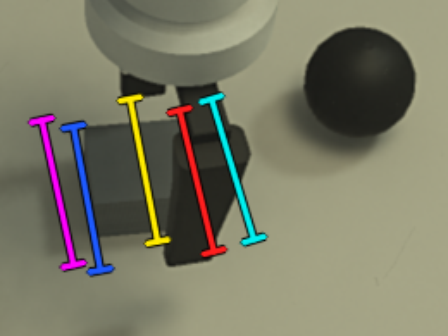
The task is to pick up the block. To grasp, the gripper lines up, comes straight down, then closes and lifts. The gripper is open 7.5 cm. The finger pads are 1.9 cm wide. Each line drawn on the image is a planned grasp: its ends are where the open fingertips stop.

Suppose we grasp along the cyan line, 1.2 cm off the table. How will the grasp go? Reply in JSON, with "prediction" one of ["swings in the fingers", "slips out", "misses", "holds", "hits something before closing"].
{"prediction": "misses"}
